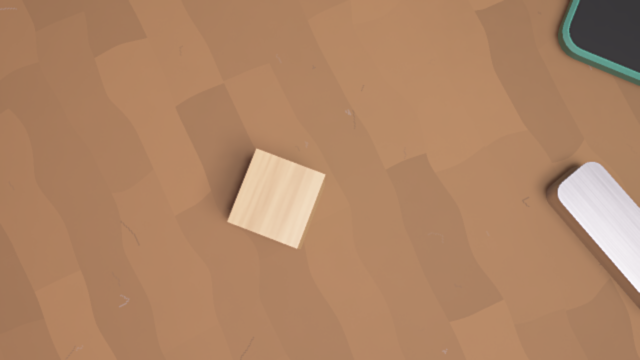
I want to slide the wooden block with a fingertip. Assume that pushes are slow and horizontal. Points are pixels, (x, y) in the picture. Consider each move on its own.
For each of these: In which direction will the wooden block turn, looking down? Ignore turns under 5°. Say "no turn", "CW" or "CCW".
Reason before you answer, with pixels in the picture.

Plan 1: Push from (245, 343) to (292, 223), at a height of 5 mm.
Center of mass: (280, 202)
Looking along the push, its line passes 6 mm right of the center of mass.
Pushing on the right turns it counterclockwise.
Answer: CCW

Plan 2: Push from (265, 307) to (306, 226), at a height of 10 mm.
Center of mass: (280, 202)
Looking along the push, its line passes 12 mm right of the center of mass.
Pushing on the right turns it counterclockwise.
Answer: CCW
